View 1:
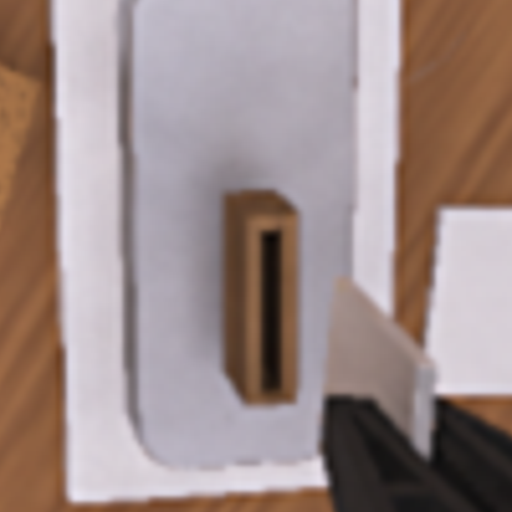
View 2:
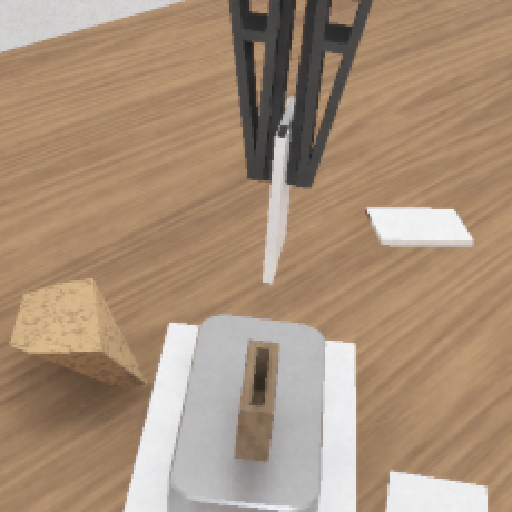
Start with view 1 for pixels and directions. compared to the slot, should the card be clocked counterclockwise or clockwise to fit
counterclockwise
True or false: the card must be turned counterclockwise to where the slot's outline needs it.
True
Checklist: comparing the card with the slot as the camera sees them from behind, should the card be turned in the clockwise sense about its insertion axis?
No
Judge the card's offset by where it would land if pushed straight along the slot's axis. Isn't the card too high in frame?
Yes
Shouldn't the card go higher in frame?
No
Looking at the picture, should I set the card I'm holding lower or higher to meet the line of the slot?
lower
